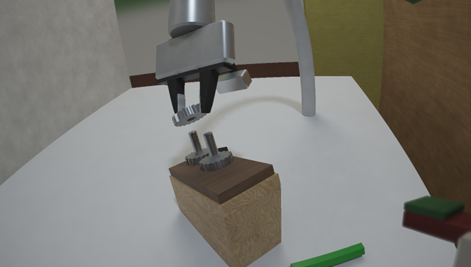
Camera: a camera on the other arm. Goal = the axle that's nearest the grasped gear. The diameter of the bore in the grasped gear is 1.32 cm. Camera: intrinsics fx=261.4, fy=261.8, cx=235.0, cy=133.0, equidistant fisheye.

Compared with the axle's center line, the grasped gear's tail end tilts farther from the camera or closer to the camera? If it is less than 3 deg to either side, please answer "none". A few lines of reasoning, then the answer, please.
If it were straight, the grasped gear would be seen about 83° from end-on
It's seen about 104° from end-on
Its tail end leans 104 - 83 = 21° farther from the camera, so its leading end points closer to the camera
Answer: Farther

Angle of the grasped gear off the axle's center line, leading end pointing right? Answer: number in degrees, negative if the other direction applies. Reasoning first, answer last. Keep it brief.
Leading end at (191, 119)
10 mm back along its center line: (188, 112)
If it were straight, that would be at (188, 111)
The difference has a component of 0.7 px left
At about 0.78 px/mm, that's 0.7 / 0.78 = 0.9 mm
Its tail end leans asin(0.9 / 10) = 5° that way, so its leading end points right
Answer: +5

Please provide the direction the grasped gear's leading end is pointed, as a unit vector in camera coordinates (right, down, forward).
[0.41, 0.90, -0.13]

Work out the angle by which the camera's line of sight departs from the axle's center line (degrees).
79

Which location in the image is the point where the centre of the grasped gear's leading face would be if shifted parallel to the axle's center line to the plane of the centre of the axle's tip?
(197, 136)
